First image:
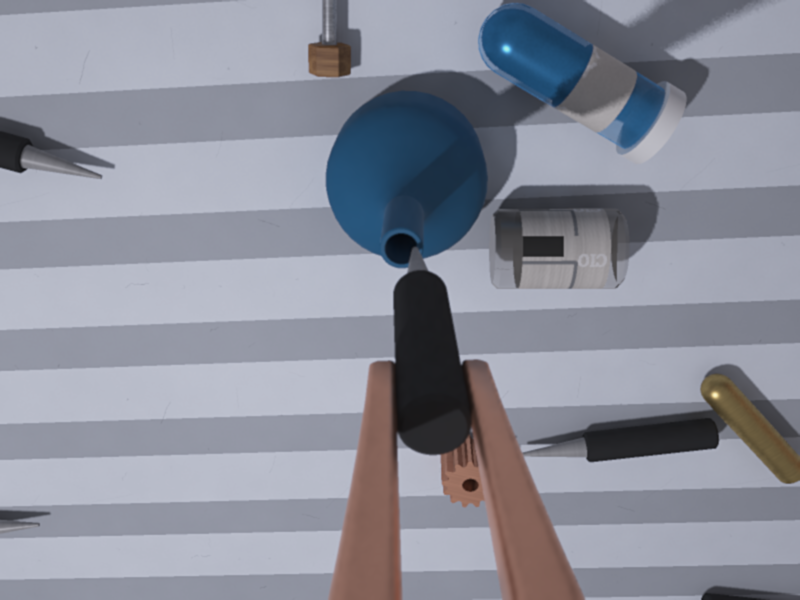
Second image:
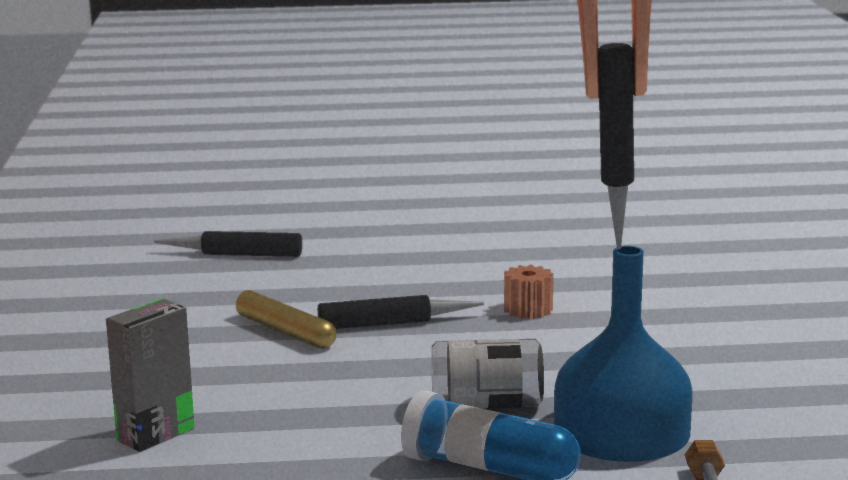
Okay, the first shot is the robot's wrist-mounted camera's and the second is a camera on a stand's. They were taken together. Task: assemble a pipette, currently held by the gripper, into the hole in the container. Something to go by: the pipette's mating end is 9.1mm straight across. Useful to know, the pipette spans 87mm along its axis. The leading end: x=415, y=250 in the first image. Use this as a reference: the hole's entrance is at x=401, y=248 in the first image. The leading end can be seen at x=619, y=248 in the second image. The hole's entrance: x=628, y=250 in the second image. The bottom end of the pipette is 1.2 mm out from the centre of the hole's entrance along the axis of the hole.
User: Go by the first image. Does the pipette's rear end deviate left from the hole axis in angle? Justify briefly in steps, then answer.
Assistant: Leading end at x=415, y=250
50 mm back along its center line: x=424, y=331
If it were straight, that would be at x=413, y=331
The difference has a component of 11.2 px right
At about 4.34 px/mm, that's 11.2 / 4.34 = 2.6 mm
Its rear end leans asin(2.6 / 50) = 3° that way, so its leading end points left
=> No
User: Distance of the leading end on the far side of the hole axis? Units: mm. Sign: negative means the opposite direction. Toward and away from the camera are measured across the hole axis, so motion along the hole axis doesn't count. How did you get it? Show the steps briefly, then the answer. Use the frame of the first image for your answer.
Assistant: The first image: leading end at x=415, y=250, hole at x=401, y=248
The second image: leading end at x=619, y=248, hole at x=628, y=250
Let g be the gap along the axis, d the offset away from the first image's camera, and s the offset to the right in the first image
s ≈ 4.1 mm
In the first image it looks 0.0 mm out along the axis: 0.37 g + 0.93 d - 0.02 s = 0.0
In the second image it looks 0.9 mm out along the axis: 0.94 g + 0.34 d - 0.04 s = 0.9
Solving: g = 1.3 mm, d = -0.4 mm
=> -0.4
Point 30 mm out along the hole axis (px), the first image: x=398, y=292
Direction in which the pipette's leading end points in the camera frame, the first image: [-0.02, -0.44, 0.90]
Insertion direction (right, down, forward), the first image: [0.03, -0.44, 0.90]
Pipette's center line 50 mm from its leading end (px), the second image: x=616, y=135
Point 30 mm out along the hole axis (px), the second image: x=631, y=183
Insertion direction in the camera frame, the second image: [0.01, 0.94, 0.34]
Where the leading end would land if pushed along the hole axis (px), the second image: x=618, y=250
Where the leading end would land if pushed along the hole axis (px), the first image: x=415, y=248
